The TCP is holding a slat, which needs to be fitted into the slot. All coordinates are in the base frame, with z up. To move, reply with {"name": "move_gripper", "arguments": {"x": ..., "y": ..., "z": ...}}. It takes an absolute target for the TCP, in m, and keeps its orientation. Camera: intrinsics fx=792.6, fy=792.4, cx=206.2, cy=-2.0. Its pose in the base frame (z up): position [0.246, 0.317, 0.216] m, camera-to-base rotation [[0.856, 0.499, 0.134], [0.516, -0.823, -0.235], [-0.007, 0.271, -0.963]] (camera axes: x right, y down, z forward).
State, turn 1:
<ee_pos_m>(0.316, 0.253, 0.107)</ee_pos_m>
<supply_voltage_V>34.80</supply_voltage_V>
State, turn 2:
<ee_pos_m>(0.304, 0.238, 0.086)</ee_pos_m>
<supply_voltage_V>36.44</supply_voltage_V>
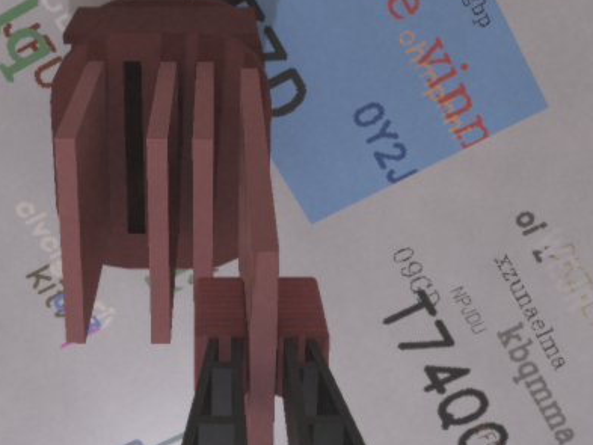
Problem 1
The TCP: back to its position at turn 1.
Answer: {"name": "move_gripper", "arguments": {"x": 0.316, "y": 0.253, "z": 0.107}}
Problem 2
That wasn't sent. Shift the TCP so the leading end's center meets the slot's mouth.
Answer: {"name": "move_gripper", "arguments": {"x": 0.280, "y": 0.220, "z": 0.074}}
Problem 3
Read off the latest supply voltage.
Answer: 36.44 V
